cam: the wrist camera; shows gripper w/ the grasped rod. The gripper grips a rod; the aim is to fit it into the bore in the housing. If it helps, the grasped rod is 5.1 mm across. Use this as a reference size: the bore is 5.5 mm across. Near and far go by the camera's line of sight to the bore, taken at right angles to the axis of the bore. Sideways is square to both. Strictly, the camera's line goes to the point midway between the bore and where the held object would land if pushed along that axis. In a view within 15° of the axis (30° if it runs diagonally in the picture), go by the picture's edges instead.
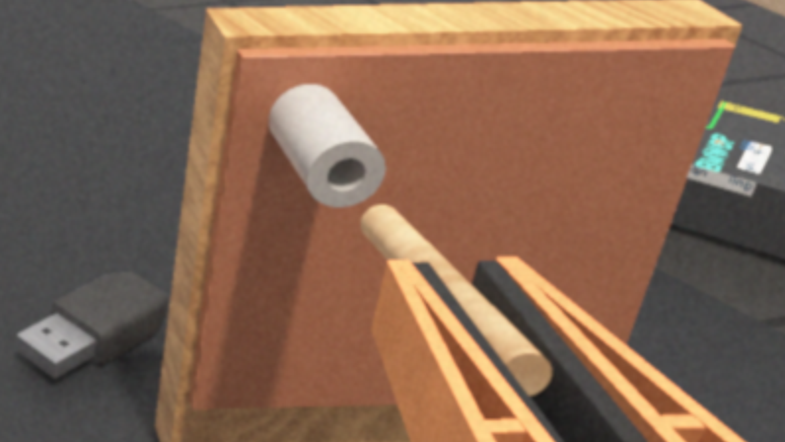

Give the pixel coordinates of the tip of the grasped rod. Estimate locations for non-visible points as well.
(379, 222)
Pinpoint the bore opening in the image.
(346, 174)
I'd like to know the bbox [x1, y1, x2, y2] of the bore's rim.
[327, 158, 365, 190]
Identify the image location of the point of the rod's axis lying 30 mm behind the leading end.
(483, 330)
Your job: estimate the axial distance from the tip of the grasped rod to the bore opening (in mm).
12.7 mm
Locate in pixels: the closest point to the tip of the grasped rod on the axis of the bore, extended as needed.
(381, 222)
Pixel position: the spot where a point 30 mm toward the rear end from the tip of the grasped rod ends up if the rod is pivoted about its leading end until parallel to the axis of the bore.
(485, 369)
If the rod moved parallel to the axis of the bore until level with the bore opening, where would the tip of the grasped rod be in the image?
(345, 174)
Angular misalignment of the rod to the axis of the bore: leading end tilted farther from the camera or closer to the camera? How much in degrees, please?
farther, 9°
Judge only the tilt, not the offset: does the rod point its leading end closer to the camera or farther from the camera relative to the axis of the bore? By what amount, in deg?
farther, 9°
